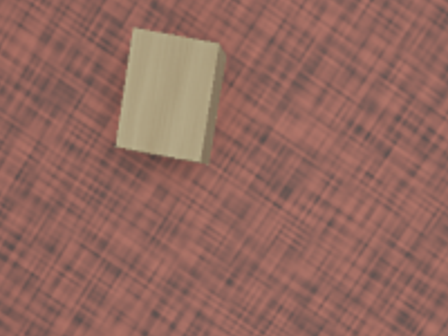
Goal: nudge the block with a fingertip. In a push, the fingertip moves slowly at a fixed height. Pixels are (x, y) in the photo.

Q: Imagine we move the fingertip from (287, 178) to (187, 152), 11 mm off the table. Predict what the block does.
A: It slides, and turns clockwise by about 30° (seen from above).
